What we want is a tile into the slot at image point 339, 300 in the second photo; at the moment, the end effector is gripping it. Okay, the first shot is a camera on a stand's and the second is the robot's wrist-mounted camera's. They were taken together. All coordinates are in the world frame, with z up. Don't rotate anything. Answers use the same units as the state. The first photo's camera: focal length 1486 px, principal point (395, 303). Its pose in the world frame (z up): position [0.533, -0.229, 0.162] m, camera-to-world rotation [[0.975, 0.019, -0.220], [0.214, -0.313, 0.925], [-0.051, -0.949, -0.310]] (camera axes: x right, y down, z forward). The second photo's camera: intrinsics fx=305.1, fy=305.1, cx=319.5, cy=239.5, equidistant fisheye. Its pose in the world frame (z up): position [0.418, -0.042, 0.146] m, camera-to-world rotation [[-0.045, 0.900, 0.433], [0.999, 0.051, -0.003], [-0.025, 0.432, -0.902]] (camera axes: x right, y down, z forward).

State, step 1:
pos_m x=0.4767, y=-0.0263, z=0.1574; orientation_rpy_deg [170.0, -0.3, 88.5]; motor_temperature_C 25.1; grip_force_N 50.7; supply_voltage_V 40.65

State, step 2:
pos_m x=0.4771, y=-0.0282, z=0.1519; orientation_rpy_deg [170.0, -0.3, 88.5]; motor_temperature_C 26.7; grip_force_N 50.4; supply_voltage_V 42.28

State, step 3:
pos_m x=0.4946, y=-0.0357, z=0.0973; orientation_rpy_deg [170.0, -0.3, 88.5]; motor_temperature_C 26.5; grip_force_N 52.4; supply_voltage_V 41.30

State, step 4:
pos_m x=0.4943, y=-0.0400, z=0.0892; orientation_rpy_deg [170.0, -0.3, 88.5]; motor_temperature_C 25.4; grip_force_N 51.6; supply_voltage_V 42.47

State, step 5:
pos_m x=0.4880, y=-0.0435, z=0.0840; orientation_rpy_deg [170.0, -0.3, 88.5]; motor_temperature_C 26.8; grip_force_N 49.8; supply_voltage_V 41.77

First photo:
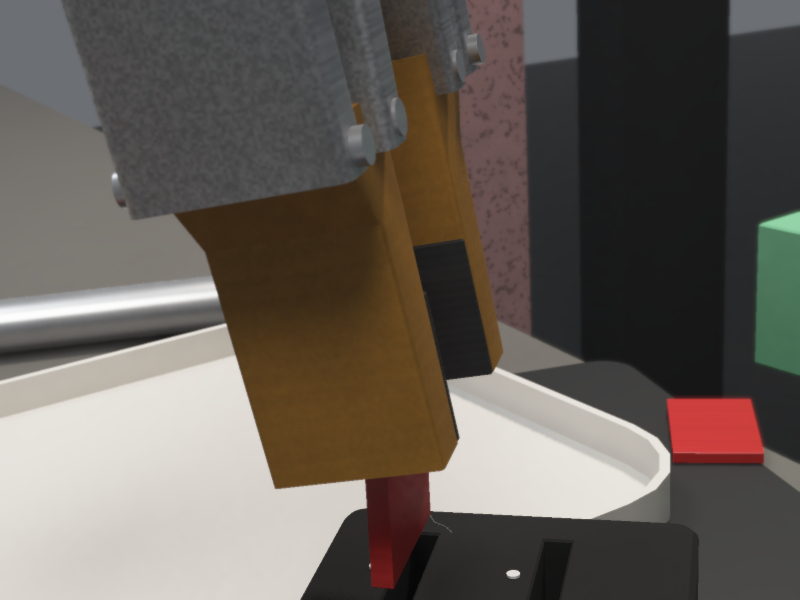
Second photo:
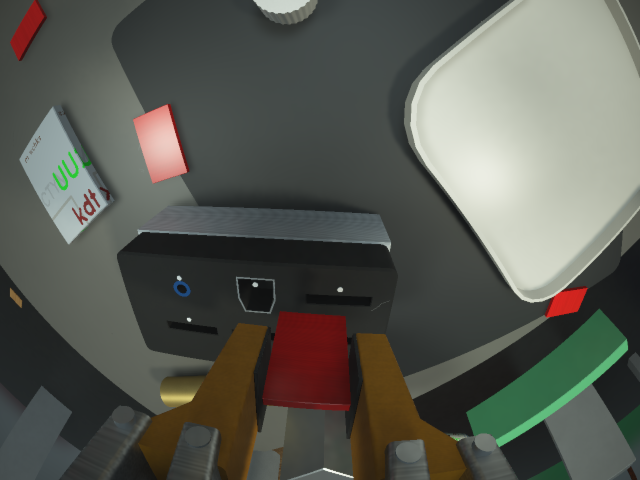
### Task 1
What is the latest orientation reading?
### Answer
[170.0, -0.3, 88.5]
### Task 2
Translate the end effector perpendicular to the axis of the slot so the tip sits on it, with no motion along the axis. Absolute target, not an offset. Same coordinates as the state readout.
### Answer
x=0.4866, y=-0.0341, z=0.0840
